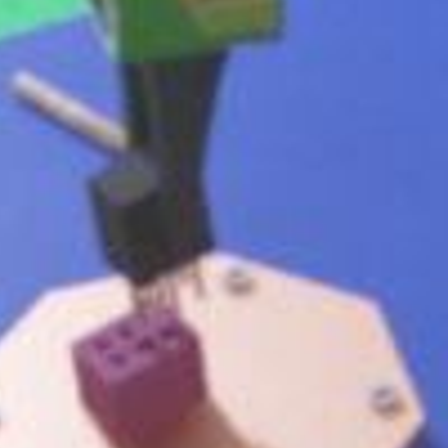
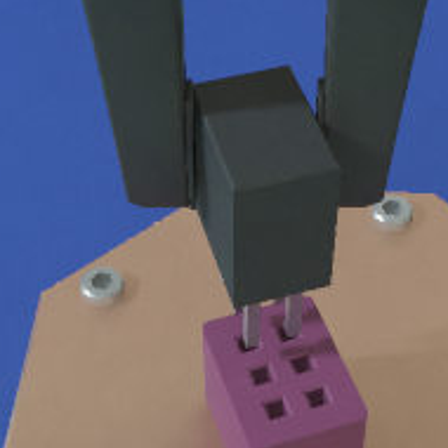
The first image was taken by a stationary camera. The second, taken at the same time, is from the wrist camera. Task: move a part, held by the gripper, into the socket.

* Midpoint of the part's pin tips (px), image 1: (169, 304)
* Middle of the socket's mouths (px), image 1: (134, 338)
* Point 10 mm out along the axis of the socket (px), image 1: (127, 294)
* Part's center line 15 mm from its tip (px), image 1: (156, 238)
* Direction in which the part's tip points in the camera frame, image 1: [0.07, 0.71, 0.70]
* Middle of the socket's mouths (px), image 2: (282, 368)
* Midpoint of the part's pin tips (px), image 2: (259, 303)
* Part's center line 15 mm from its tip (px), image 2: (260, 220)
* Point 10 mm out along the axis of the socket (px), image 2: (284, 314)
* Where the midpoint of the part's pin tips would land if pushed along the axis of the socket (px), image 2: (259, 319)
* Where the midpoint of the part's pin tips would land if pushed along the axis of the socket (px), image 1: (171, 318)

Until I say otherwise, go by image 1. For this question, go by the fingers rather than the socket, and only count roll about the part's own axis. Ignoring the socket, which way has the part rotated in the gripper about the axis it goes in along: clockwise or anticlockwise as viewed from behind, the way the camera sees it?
anticlockwise

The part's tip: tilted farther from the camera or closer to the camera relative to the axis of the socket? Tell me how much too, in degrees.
1° farther

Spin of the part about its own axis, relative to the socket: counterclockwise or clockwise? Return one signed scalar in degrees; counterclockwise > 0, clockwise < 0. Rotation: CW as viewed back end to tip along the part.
-2

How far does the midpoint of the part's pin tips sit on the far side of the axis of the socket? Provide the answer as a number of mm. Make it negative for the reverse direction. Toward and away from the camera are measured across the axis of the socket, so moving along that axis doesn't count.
4.0

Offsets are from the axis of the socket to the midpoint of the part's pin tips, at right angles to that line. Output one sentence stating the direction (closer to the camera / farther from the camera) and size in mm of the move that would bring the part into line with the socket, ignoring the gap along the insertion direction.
Move it 4.0 mm closer to the camera.

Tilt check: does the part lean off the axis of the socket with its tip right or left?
Right

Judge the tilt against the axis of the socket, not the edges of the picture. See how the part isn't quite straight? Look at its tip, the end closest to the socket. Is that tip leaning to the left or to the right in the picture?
Right

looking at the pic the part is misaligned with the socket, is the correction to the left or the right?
to the left

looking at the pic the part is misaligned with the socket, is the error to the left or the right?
to the right

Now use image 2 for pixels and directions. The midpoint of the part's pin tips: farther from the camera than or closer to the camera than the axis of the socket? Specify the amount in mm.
7.3 mm farther

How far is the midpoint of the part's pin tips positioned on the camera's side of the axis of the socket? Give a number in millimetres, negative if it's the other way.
-7.3
